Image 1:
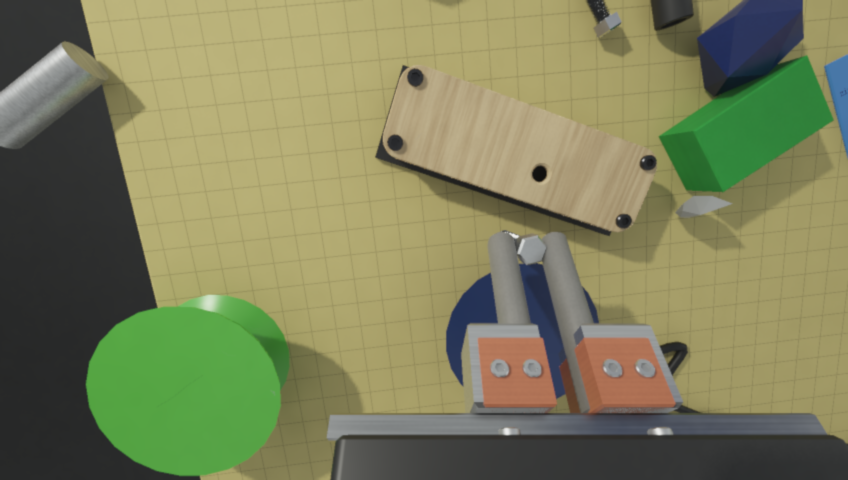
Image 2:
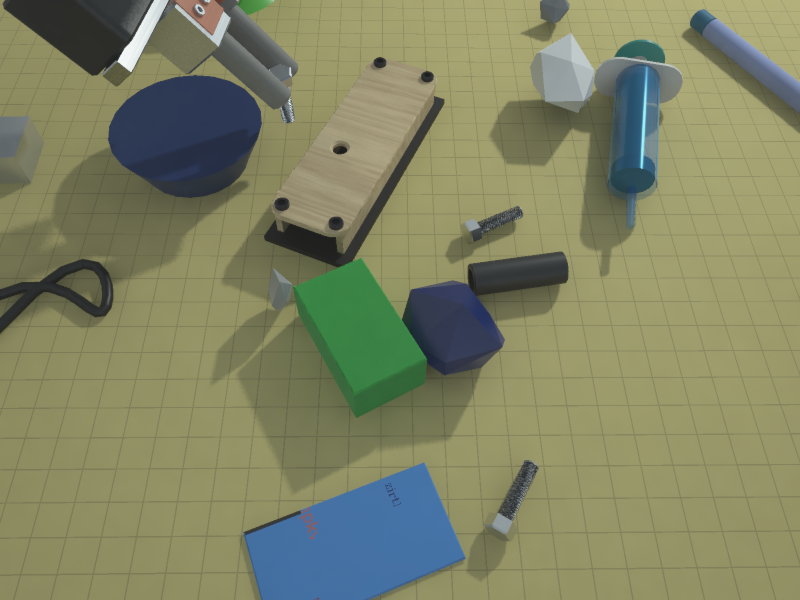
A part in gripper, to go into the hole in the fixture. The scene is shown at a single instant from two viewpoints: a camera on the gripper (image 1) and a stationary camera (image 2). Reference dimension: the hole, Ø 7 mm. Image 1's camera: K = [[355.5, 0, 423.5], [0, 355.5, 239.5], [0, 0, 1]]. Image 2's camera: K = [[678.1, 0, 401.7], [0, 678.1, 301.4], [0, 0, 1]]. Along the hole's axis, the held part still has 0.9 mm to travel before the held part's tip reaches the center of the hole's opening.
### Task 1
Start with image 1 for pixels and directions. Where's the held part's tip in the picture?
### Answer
(504, 237)
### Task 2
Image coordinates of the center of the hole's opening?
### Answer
(541, 173)
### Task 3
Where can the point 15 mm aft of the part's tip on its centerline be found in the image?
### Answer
(518, 243)
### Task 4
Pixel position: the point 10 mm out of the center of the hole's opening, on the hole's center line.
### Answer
(551, 173)
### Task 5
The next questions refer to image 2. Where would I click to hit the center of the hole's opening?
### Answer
(339, 147)
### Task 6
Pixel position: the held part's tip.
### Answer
(288, 119)
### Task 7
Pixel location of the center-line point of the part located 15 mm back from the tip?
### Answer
(284, 94)
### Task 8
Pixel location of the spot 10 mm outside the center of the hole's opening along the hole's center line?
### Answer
(338, 130)
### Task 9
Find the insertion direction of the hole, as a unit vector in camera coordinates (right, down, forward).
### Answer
[-0.02, 0.54, 0.84]
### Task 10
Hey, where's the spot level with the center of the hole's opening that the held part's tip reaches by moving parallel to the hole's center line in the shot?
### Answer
(288, 120)
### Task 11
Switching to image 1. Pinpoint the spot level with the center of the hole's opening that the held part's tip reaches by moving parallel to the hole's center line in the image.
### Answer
(503, 236)
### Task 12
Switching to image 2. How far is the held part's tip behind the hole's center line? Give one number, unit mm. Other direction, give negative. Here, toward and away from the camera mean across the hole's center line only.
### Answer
20
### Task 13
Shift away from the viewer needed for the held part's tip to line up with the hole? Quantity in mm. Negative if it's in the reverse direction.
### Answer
-20
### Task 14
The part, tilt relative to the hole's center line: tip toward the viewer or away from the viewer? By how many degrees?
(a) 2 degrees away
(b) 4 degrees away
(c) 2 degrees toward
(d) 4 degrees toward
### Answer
b
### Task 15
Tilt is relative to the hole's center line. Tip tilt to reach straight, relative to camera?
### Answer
4° toward the camera.
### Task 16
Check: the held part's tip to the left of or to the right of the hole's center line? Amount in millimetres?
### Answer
left, 21 mm
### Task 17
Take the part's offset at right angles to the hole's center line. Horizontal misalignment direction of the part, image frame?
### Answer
left
